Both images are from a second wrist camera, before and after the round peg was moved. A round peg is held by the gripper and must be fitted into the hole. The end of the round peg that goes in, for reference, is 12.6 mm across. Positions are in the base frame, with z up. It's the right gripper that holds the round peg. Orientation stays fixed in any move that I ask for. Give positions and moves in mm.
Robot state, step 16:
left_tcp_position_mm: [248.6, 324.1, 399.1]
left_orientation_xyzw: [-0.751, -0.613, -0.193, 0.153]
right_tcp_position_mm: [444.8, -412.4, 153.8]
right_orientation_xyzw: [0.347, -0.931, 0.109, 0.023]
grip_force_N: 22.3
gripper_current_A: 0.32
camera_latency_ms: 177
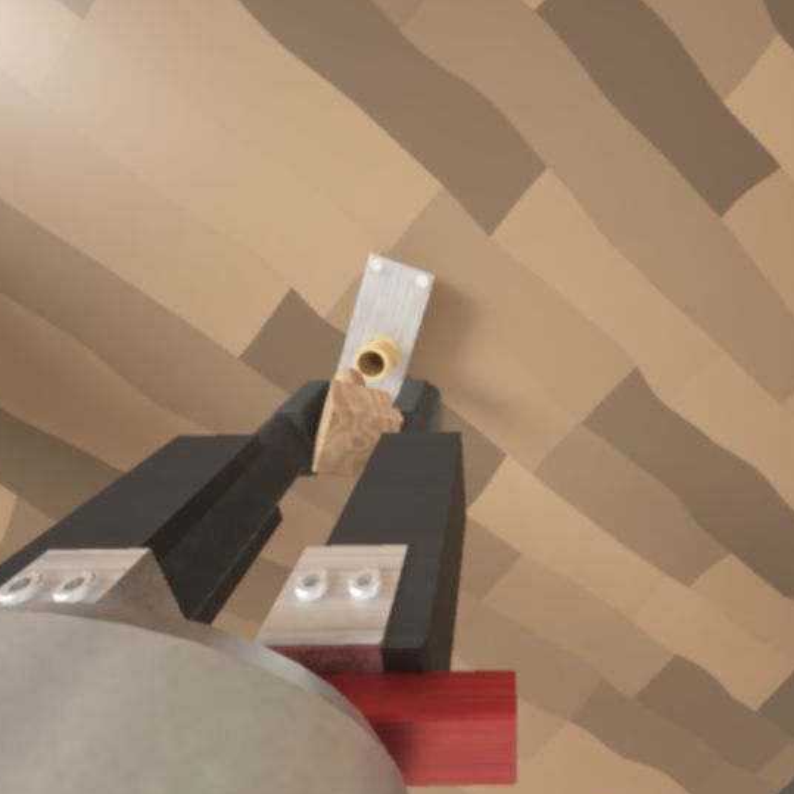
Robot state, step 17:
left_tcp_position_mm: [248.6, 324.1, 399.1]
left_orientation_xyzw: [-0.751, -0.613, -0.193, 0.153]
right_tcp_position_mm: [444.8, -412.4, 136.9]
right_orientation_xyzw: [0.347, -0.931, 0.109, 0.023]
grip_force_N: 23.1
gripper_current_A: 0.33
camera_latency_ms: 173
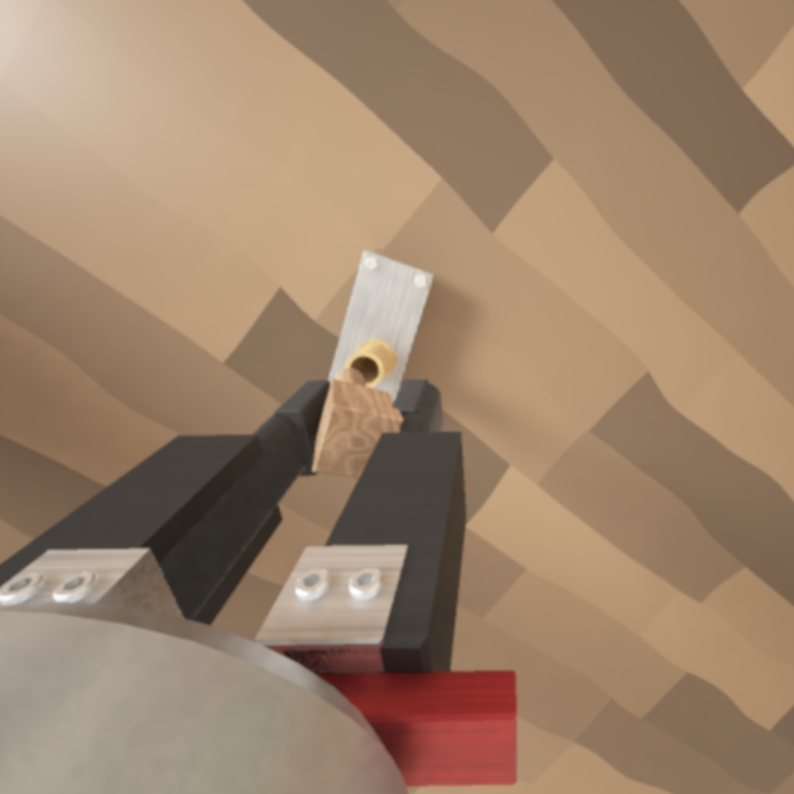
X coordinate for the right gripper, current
444.8
